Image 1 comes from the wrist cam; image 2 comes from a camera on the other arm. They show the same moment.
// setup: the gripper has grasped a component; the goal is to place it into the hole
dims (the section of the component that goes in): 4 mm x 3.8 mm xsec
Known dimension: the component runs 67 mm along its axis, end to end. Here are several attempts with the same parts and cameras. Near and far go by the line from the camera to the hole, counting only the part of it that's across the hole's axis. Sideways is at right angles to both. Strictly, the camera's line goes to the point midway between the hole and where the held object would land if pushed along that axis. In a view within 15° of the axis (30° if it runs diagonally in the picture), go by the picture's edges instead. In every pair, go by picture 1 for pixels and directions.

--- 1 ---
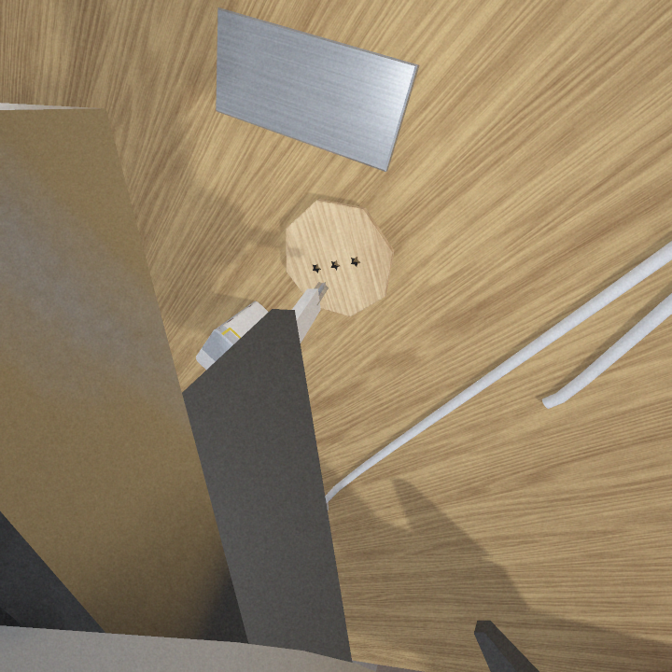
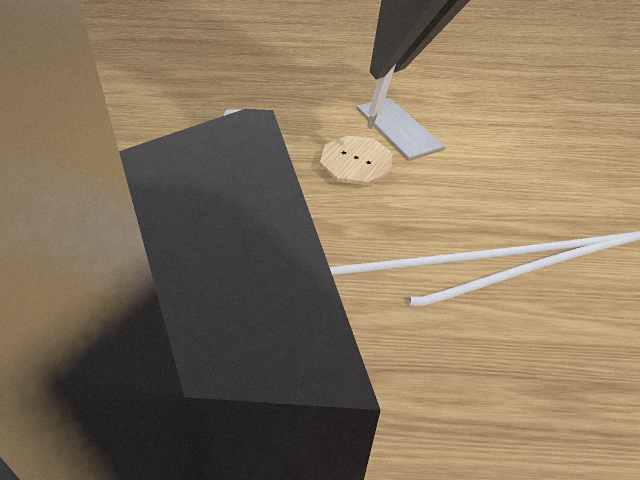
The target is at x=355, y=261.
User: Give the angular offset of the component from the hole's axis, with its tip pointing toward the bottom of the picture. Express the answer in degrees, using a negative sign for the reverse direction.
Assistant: 0

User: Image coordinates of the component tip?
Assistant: x=322, y=286

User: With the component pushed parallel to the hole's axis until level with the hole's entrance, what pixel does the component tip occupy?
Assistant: x=349, y=262

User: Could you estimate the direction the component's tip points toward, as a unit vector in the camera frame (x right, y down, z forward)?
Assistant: [0.24, -0.52, 0.82]

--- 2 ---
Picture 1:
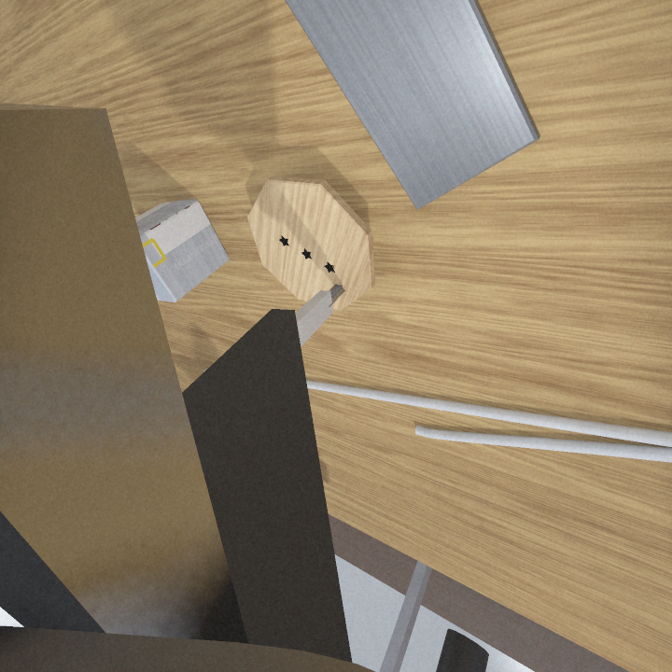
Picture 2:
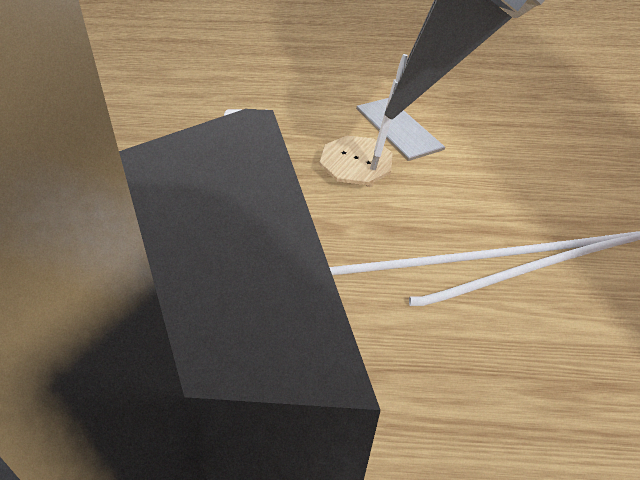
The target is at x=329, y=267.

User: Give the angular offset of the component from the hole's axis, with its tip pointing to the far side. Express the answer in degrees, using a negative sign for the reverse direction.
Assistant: 15

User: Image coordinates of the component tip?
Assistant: x=339, y=288

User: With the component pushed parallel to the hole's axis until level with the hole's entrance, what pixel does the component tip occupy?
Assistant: x=340, y=287

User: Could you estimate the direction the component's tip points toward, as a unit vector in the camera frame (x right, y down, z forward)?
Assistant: [0.40, -0.49, 0.77]

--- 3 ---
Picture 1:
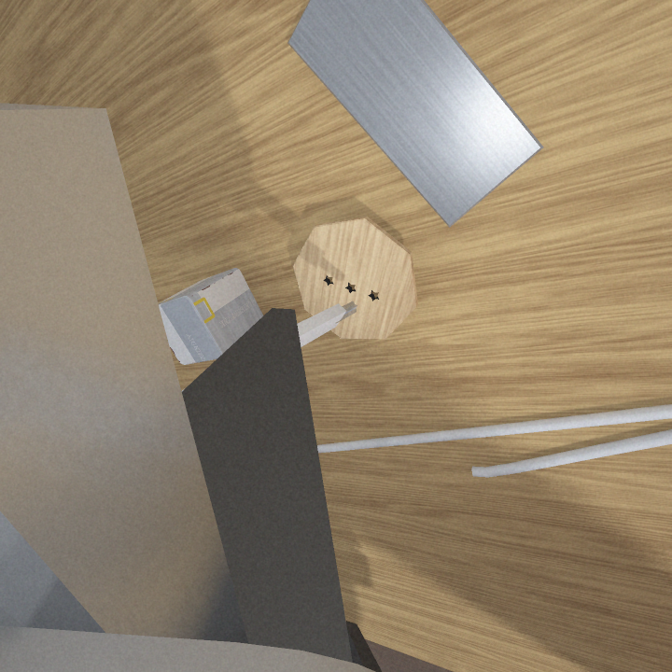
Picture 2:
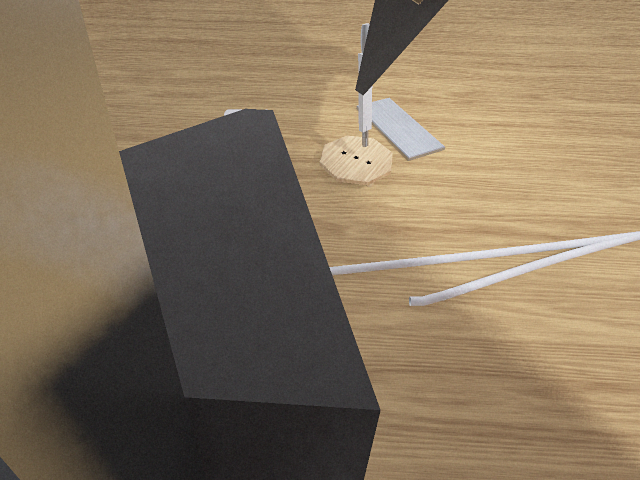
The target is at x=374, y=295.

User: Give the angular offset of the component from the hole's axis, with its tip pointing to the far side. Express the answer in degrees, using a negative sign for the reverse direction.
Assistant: 2

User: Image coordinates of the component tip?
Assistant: x=353, y=306

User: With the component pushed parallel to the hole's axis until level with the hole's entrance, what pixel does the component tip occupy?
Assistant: x=364, y=293

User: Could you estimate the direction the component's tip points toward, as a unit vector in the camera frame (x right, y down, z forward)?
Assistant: [0.53, -0.33, 0.78]
